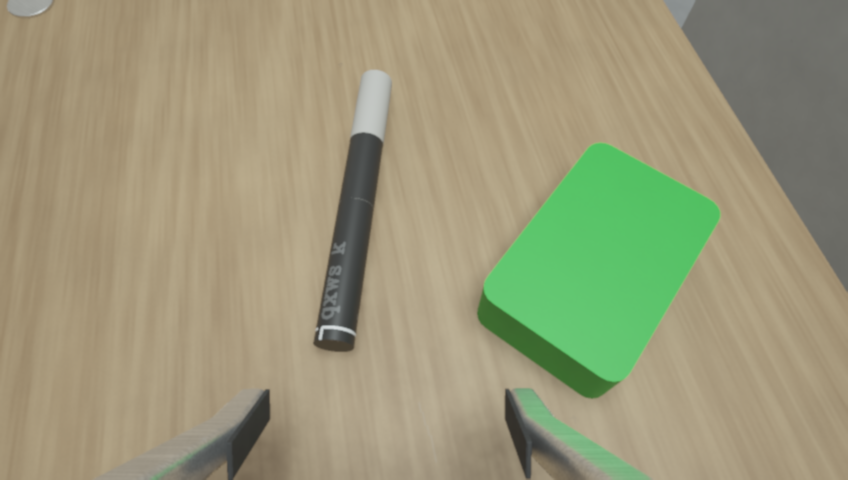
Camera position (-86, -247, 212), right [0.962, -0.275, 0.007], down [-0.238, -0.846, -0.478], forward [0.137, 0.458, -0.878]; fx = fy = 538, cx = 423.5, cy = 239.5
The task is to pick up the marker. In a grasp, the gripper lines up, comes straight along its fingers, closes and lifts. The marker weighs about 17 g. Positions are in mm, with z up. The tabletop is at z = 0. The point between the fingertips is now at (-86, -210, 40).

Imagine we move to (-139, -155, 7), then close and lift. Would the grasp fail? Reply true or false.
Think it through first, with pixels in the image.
Open fingertips: (136, 323) and (320, 322)
Their height above the table: 7 mm
Way in: a finger hits the marker at (330, 339).
Answer: true
